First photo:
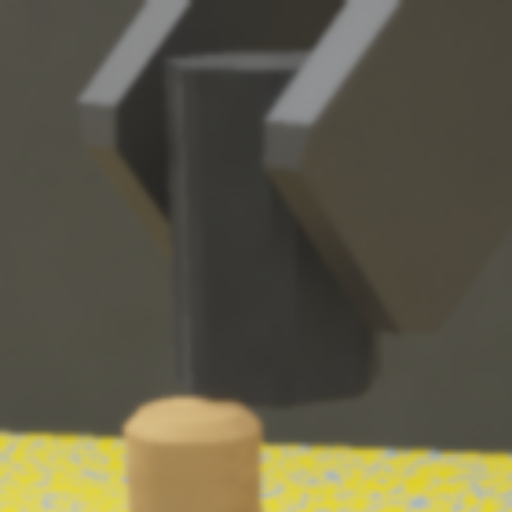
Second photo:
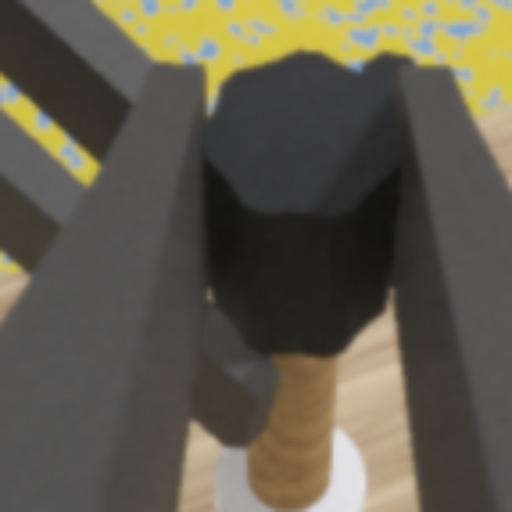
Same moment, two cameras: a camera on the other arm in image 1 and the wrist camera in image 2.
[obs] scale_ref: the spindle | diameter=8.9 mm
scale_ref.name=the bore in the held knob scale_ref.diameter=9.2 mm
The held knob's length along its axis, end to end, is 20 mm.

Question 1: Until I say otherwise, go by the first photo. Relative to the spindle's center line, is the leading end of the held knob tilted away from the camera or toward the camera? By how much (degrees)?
0 degrees

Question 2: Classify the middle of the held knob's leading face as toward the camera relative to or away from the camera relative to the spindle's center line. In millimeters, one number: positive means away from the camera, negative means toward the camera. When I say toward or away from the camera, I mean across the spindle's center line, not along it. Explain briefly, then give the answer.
The first photo: leading end at (278, 383), spindle at (192, 409)
The second photo: leading end at (300, 284), spindle at (291, 191)
Let g be the gap along the axis, d the offset away from the first photo's camera, and s the offset to the right in the first photo
s ≈ 5.7 mm
In the first photo it looks 1.6 mm out along the axis: 0.97 g + 0.23 d - 0.01 s = 1.6
In the second photo it looks 0.7 mm across the axis (right is positive): 0.73 d - 0.69 s = 0.7
Solving: g = 0.2 mm, d = 6.3 mm
Answer: 6.3

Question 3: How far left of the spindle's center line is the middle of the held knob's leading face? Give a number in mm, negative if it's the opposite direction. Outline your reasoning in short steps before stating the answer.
Leading end at (278, 383), spindle at (192, 409)
Gap along the axis ≈ 0.2 mm
Pushed straight on, it lands at (278, 386)
Its miss has a component of 86.4 px right
Scale that way ≈ 15.07 px/mm
Offset = 86.4 / 15.07 = 5.7 mm
Answer: -5.7
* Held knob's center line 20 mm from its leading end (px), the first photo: (275, 64)
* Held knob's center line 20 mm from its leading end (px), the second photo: (303, 134)
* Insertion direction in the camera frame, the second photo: [-0.03, 0.48, 0.88]
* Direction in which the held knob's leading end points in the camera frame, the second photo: [-0.03, 0.49, 0.87]
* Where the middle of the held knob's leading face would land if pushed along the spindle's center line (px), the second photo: (300, 285)

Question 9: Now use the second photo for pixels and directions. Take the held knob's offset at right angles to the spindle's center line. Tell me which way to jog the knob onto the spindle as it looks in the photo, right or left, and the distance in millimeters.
Left, 0.8 millimeters
